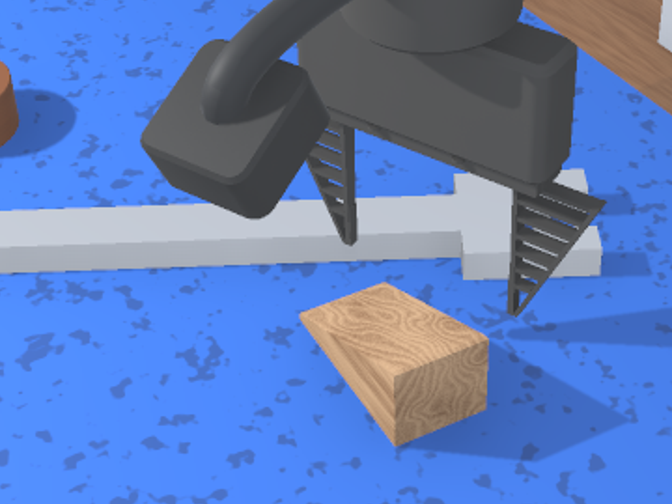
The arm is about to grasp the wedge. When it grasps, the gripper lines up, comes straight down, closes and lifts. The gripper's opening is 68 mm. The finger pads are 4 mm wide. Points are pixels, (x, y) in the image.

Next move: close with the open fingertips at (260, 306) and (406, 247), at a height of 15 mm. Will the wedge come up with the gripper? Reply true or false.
false
